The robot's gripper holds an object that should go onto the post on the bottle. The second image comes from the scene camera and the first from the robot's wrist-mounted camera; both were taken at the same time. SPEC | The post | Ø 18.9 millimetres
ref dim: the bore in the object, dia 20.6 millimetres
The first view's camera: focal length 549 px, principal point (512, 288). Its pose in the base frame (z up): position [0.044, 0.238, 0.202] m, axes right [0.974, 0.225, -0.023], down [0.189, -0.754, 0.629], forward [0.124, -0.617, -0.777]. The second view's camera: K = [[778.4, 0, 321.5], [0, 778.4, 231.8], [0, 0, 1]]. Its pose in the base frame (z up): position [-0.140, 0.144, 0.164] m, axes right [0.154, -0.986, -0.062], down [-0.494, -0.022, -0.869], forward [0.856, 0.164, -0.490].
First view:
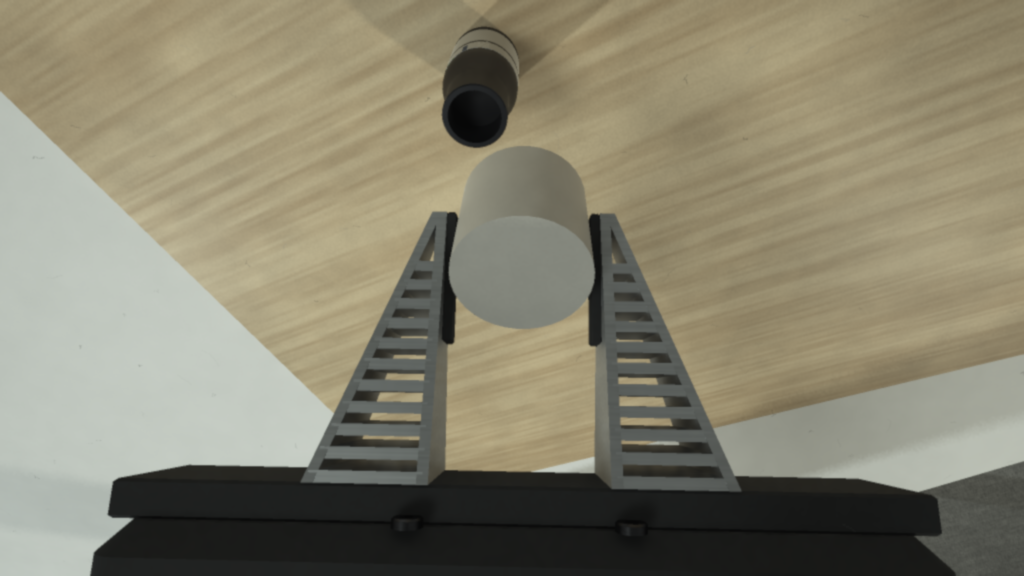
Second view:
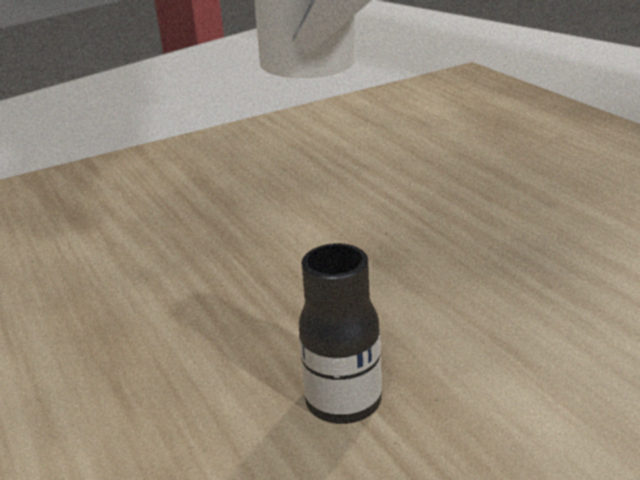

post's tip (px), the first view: (474, 117)
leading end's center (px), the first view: (524, 201)
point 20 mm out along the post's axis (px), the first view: (468, 147)
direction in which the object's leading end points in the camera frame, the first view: [0.04, -0.65, 0.76]
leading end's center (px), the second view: (307, 62)
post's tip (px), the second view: (334, 259)
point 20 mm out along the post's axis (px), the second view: (330, 195)
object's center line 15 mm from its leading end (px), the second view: (304, 5)
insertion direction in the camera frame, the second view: [0.06, 0.87, 0.49]
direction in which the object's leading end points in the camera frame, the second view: [0.03, 0.86, 0.50]
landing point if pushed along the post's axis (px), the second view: (319, 235)
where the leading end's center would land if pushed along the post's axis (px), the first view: (525, 107)
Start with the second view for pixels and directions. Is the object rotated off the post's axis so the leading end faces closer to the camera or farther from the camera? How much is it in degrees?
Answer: farther, 1°
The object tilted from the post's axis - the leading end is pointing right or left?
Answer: left
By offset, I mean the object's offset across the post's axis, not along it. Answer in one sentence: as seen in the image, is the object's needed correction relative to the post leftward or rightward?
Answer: Its needed correction is rightward.
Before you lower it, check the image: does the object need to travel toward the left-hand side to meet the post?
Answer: No
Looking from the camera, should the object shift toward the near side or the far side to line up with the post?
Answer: Near side
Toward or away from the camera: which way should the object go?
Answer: Toward the camera
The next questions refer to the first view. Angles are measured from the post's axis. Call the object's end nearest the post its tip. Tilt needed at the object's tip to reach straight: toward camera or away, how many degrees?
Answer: Away, 2°
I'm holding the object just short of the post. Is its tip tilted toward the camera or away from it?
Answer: Toward the camera.
